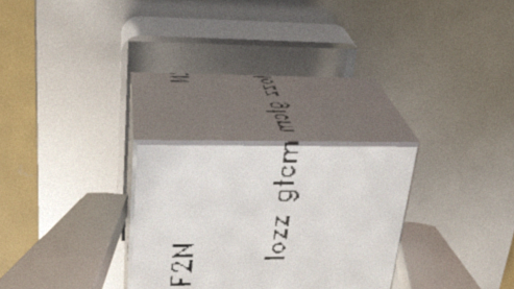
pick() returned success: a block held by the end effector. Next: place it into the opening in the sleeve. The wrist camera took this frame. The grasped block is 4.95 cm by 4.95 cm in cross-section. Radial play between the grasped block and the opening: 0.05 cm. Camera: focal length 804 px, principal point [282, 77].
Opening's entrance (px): [236, 147]
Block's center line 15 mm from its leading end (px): [256, 220]
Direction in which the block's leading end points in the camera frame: [-0.18, -0.40, 0.90]
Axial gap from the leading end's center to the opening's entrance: 15.8 mm
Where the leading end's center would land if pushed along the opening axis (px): [236, 145]
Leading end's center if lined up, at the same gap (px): [245, 183]
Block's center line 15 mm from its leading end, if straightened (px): [255, 220]

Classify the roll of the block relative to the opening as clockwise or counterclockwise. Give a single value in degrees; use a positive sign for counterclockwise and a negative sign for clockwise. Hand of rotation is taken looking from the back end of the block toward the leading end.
0.0

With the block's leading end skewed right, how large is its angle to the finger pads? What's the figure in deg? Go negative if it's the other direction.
-11.2

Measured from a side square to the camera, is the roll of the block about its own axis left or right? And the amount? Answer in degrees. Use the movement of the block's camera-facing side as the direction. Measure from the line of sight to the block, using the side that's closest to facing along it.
18.2° right

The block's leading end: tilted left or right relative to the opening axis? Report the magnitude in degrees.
0.4° left
